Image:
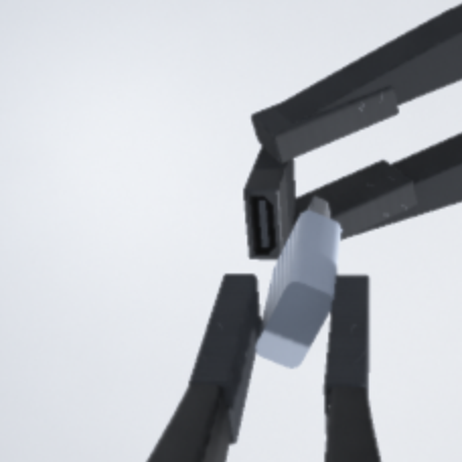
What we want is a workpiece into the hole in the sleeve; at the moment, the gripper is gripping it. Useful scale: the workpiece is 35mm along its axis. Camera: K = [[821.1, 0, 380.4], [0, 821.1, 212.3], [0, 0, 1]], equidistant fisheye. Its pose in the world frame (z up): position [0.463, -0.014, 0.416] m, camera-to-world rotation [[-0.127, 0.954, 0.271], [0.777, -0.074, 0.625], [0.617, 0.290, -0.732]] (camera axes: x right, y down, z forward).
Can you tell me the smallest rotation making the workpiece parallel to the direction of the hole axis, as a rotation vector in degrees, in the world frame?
[2, 2, 1]

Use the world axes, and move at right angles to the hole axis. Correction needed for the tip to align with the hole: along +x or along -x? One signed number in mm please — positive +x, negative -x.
4.6

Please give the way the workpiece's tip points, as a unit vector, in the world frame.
[-0.17, 0.60, -0.79]

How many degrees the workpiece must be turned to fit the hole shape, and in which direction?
26° counterclockwise

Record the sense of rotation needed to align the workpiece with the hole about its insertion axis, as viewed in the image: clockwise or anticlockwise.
anticlockwise

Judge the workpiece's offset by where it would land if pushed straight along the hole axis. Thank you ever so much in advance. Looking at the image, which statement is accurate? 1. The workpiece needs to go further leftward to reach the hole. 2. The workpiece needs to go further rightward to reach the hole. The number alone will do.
1

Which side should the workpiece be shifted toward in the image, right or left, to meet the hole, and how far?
Left, 9.4 mm

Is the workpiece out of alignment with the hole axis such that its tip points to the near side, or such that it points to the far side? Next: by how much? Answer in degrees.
Far side, 3°

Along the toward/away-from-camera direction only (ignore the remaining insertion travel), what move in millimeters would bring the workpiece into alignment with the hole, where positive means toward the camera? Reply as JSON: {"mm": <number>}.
{"mm": -6.4}
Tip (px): (310, 228)
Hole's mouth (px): (263, 226)
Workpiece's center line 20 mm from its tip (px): (301, 279)
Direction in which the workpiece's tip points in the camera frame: [0.00, -0.43, 0.90]

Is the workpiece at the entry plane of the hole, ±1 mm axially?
No
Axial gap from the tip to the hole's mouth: 6.9 mm
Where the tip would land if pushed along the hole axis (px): (313, 212)
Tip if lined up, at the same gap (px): (257, 242)
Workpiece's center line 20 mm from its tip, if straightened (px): (298, 282)
